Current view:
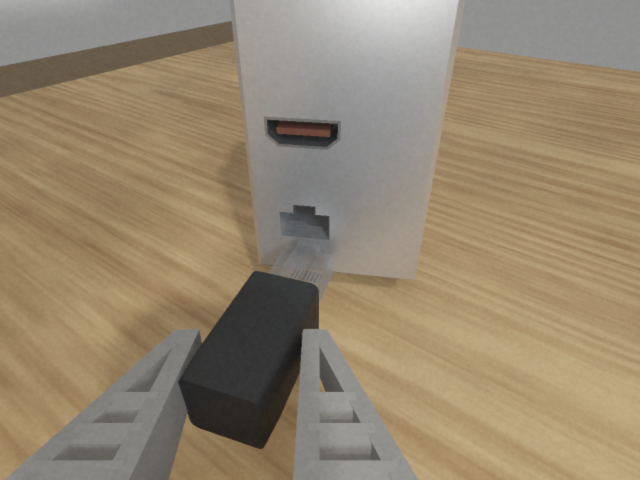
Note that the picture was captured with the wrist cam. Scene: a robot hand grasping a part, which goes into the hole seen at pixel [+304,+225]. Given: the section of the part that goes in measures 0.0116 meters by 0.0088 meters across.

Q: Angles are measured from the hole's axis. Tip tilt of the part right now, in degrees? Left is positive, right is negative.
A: -9°
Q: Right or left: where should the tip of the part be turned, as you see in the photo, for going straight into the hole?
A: left
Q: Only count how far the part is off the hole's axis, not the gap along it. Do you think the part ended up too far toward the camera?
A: No
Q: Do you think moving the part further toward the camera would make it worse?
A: No
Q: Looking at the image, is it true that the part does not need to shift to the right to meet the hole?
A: Yes
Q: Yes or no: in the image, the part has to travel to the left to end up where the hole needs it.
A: Yes
